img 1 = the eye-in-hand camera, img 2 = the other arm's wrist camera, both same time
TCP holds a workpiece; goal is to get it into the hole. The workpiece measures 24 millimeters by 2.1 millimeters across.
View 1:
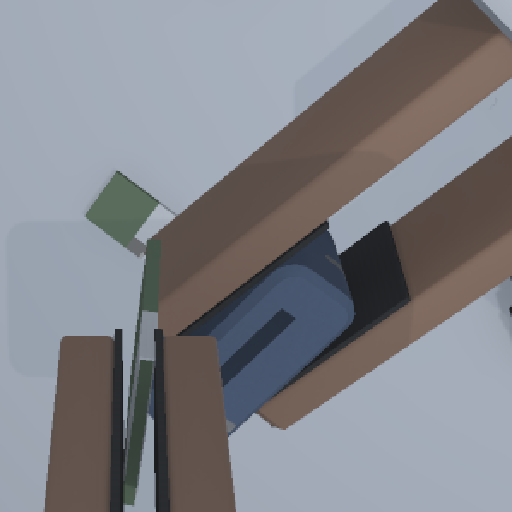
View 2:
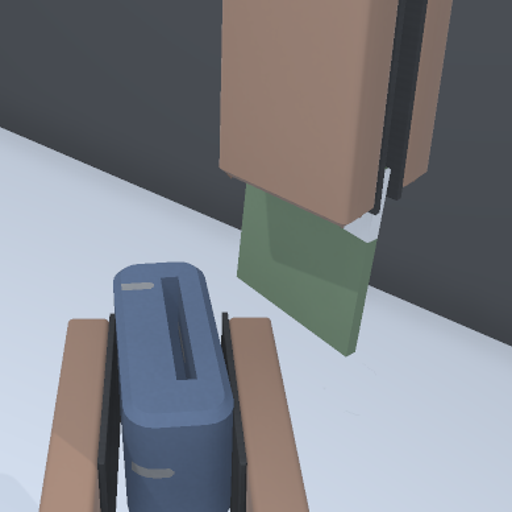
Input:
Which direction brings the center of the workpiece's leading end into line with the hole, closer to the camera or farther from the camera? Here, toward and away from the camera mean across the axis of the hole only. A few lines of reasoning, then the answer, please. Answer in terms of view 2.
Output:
View 2: leading end at (292, 313), hole at (177, 324)
View 1: leading end at (145, 305), hole at (236, 363)
Let g be the gap along the axis, d the offset away from view 2's camera, and s the offset to the right in view 2
s ≈ 18.1 mm
In view 2 it looks 1.9 mm out along the axis: 0.77 g + 0.64 d - 0.05 s = 1.9
In view 1 it looks -12.8 mm across the axis (right is positive): -0.85 d - 0.52 s = -12.8
Solving: g = 0.3 mm, d = 4.0 mm
Answer: closer

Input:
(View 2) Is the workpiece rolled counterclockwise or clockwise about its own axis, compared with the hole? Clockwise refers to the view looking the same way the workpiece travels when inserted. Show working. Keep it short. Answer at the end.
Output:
Across its leading end, its midline runs from (240, 275) to (350, 355)
Matched to the hole, that would run from (276, 268) to (310, 365)
So it's rolled about 33° counterclockwise
Answer: counterclockwise

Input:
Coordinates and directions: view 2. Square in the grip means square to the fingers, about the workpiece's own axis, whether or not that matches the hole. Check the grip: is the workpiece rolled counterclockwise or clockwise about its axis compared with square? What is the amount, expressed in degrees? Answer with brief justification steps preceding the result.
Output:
Across its leading end, its midline runs from (240, 275) to (350, 355)
Square in the fingers, that would run from (235, 278) to (356, 351)
So it's rolled about 7° clockwise
Answer: clockwise, 7°

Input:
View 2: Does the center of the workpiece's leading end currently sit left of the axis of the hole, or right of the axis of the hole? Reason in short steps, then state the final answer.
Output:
Leading end at (292, 313), hole at (177, 324)
Gap along the axis ≈ 0.6 mm
Pushed straight in, it lands at (292, 315)
Its miss has a component of 114.4 px right
Scale that way ≈ 6.3 px/mm
Offset = 114.4 / 6.3 = 18.2 mm
Answer: right

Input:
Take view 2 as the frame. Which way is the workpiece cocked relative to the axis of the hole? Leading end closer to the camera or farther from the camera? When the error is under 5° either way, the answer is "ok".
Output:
ok
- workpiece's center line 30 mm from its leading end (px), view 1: (137, 425)
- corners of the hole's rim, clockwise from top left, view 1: (179, 406), (281, 308), (296, 318), (193, 415)
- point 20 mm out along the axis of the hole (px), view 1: (247, 447)
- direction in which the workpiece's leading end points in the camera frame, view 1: [0.09, -0.40, 0.91]
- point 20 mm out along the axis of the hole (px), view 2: (176, 219)
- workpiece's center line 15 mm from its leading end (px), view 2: (303, 235)
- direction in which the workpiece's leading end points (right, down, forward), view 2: [-0.02, 0.88, 0.47]
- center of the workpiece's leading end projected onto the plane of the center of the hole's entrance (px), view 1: (145, 303)

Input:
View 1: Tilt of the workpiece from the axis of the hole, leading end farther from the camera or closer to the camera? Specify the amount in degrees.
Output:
farther, 2°

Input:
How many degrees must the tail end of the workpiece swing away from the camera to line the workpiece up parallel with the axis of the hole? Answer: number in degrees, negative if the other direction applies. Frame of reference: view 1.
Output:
2
